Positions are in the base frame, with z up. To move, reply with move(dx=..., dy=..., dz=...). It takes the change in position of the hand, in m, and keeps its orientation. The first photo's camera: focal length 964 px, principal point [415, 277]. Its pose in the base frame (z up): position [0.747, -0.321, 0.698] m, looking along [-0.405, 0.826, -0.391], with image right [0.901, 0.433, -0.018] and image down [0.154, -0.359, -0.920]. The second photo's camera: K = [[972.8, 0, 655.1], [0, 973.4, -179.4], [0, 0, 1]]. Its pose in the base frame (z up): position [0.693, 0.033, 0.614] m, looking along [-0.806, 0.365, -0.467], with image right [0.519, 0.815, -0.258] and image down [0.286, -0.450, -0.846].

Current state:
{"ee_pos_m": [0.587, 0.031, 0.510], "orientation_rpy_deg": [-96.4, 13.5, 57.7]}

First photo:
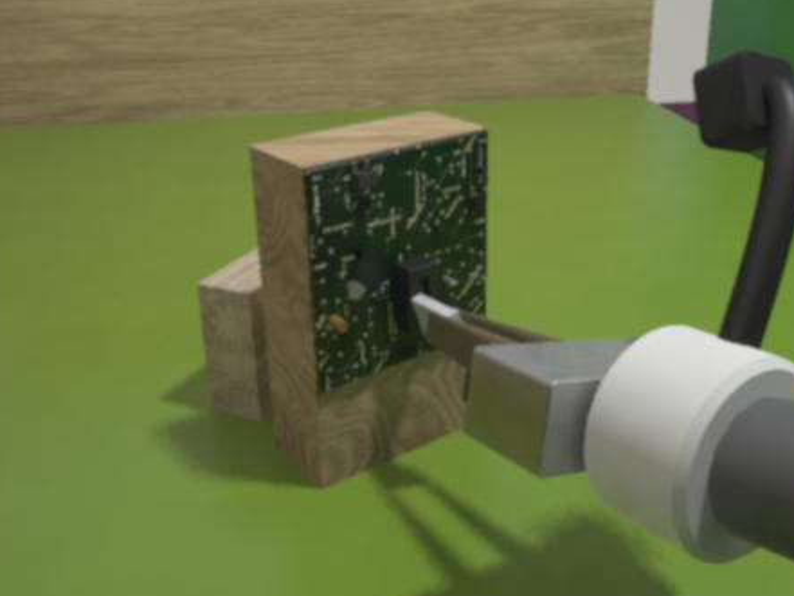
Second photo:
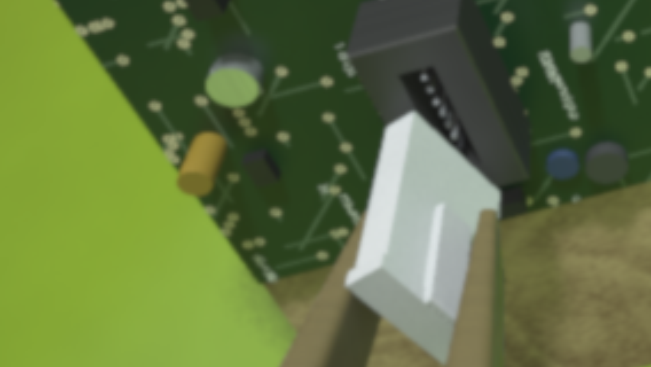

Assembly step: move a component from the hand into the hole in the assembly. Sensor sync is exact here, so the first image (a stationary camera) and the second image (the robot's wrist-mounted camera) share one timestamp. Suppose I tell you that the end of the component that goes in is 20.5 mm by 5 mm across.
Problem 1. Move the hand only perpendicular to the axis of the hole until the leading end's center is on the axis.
move(dx=0.001, dy=0.002, dz=0.007)
